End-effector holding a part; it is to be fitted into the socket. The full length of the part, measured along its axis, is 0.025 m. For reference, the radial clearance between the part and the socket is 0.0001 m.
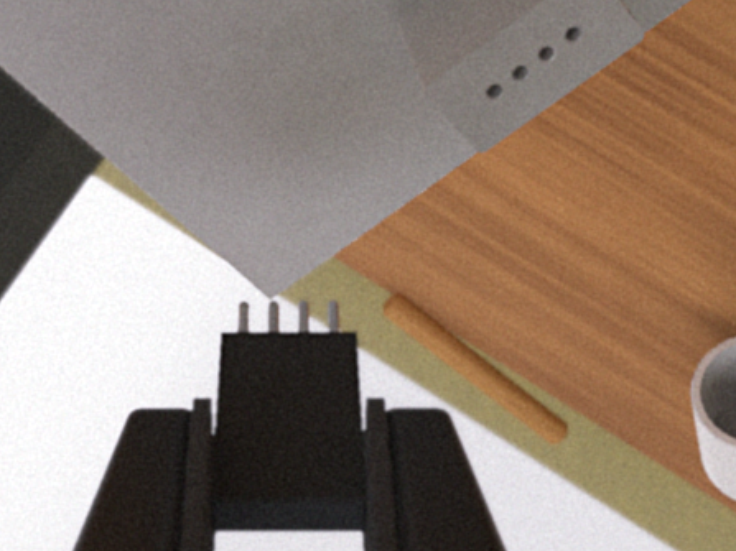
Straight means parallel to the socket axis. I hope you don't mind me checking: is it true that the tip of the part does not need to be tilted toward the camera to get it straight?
No
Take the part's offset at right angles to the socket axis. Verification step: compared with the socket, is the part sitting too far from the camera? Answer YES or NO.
YES
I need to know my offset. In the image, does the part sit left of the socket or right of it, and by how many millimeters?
Left of it, 25.6 mm
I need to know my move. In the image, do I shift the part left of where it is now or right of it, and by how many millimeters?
Right of it, 25.6 mm
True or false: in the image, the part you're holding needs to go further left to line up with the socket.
False
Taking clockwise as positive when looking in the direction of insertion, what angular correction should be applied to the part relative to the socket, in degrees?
-38.7°
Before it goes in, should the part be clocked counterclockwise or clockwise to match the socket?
counterclockwise
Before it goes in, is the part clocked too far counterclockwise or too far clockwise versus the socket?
clockwise
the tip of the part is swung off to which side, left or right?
right
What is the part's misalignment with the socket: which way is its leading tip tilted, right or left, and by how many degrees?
Right, 6.8 degrees
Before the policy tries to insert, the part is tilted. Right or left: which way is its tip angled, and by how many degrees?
Right, 6.8 degrees
